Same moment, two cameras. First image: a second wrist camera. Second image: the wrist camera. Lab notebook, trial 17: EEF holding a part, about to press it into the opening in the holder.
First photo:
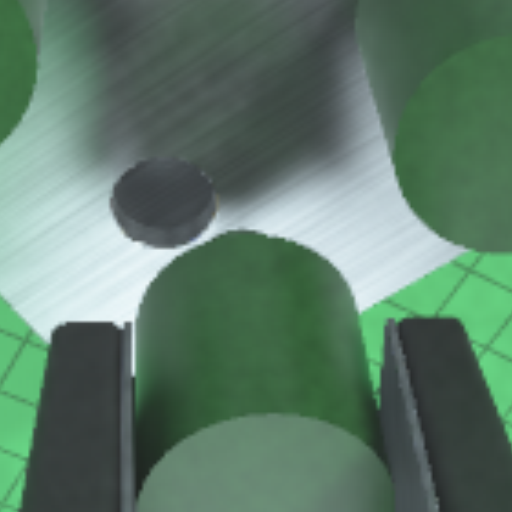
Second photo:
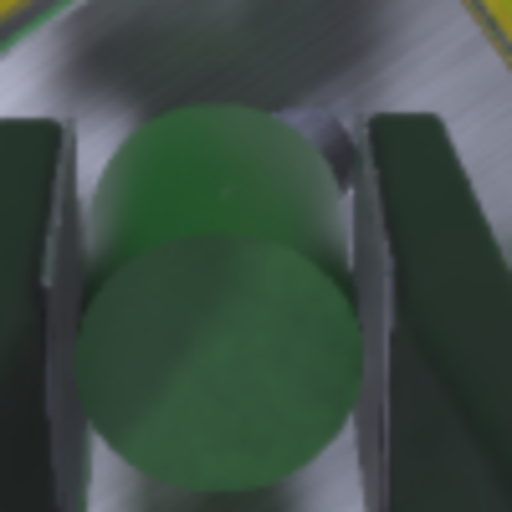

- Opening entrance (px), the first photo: (163, 203)
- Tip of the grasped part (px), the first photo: (241, 269)
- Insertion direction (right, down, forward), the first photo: [-0.03, -0.63, 0.78]
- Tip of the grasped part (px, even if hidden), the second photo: (216, 176)
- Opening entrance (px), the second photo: (298, 165)
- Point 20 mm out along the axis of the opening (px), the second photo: (309, 271)
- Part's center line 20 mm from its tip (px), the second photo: (218, 288)
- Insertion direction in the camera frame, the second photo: [-0.04, -0.39, 0.92]
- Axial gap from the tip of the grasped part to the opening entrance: 7.5 mm
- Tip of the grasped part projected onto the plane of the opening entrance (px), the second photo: (215, 139)
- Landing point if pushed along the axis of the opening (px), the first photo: (236, 224)
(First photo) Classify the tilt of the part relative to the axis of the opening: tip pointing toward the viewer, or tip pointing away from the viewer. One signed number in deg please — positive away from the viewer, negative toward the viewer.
0.0
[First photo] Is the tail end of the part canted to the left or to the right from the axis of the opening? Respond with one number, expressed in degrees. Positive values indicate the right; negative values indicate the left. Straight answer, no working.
0.0
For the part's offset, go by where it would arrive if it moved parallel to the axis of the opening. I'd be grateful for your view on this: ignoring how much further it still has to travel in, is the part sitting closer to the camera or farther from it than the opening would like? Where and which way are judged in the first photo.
farther
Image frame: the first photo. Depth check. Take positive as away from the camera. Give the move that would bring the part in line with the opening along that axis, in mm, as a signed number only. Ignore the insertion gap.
-2.6
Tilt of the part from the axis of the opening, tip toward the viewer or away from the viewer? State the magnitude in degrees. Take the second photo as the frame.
0.0 degrees
